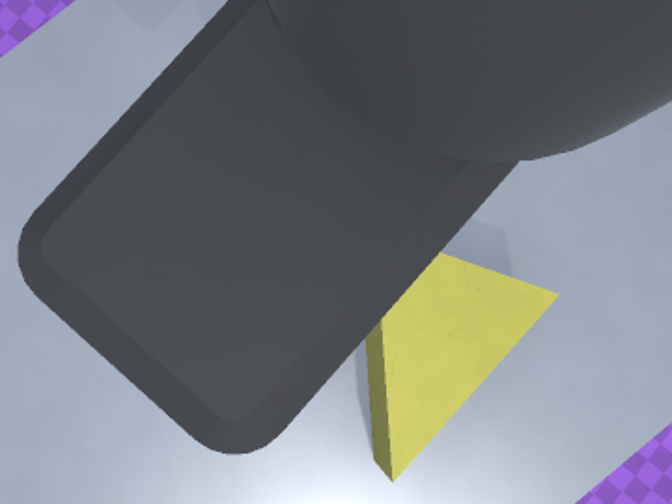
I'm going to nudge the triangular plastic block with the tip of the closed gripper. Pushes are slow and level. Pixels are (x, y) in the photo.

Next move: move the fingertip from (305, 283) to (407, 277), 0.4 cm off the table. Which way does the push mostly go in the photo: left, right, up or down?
right

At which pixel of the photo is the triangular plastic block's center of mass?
(428, 333)

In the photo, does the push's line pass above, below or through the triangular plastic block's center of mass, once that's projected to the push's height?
Above it

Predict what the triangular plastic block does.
It slides, and turns clockwise by about 30° (seen from above).
